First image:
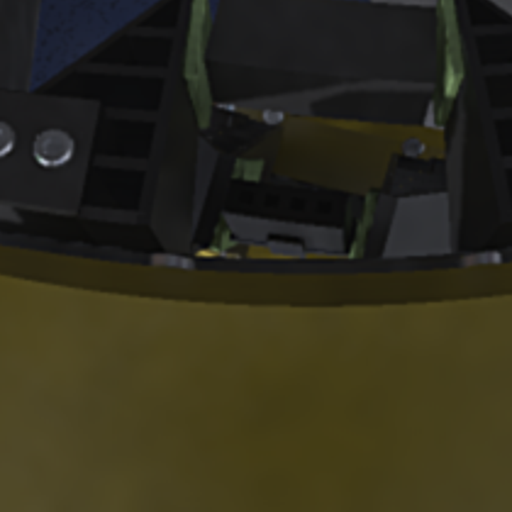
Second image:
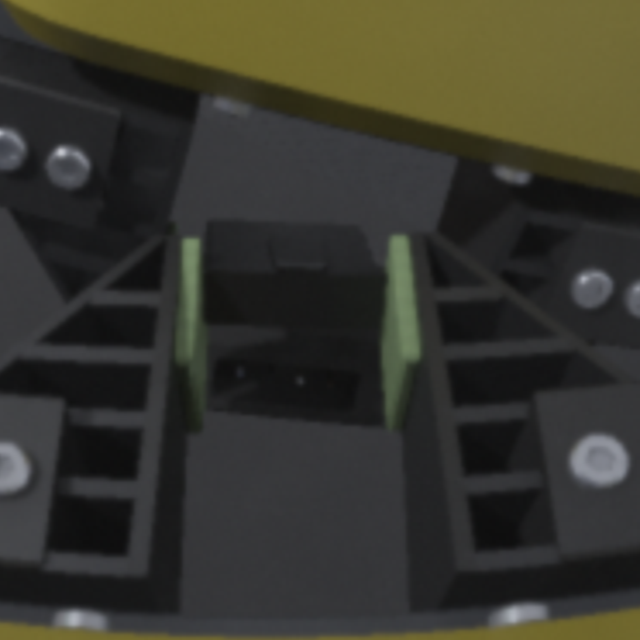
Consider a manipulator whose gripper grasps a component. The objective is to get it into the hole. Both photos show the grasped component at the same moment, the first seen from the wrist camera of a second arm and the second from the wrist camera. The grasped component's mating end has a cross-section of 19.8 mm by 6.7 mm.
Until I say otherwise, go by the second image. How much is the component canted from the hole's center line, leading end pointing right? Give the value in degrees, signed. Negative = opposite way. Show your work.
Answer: Leading end at x=282, y=244
10 mm back along its center line: x=291, y=282
If it were straight, that would be at x=282, y=282
The difference has a component of 9.0 px right
At about 8.5 px/mm, that's 9.0 / 8.5 = 1.1 mm
Its rear end leans asin(1.1 / 10) = 6° that way, so its leading end points left
Answer: -6
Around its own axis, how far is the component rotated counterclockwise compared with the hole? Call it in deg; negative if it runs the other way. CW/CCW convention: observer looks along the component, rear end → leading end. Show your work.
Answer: Across its leading end, its midline runs from x=204, y=241 to x=358, y=247
Matched to the hole, that would run from x=204, y=238 to x=357, y=249
So it's rolled about 2° counterclockwise
Answer: 2
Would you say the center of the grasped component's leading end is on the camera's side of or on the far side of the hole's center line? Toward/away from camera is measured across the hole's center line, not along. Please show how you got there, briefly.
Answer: The second image: leading end at x=282, y=244, hole at x=285, y=385
The first image: leading end at x=284, y=202, hole at x=327, y=86
Let g be the gap along the axis, d the offset away from the second image's camera, and s the offset to the right in the second image
s ≈ -0.1 mm
In the second image it looks -18.0 mm out along the axis: 0.57 g + 0.82 d = -18.0
In the first image it looks 19.7 mm out along the axis: 0.52 g - 0.83 d + 0.2 s = 19.7
Solving: g = 1.4 mm, d = -22.9 mm
Answer: Camera's side
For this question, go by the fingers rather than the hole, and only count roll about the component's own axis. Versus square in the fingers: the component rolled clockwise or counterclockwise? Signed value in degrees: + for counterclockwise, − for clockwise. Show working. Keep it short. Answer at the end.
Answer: Across its leading end, its midline runs from x=204, y=241 to x=358, y=247
Square in the fingers, that would run from x=204, y=248 to x=359, y=239
So it's rolled about 6° clockwise
Answer: -6
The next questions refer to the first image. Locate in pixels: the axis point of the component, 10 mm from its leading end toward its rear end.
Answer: x=291, y=224
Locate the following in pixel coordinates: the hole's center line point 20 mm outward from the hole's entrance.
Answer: x=324, y=136
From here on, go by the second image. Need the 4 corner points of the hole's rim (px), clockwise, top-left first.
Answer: x=215, y=356, x=361, y=372, x=352, y=412, x=209, y=396
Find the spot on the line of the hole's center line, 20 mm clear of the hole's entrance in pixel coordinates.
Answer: x=286, y=477
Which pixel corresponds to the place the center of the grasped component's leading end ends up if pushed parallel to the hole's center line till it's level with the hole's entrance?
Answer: x=282, y=240
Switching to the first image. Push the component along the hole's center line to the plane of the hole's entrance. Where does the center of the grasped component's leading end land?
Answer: x=284, y=199
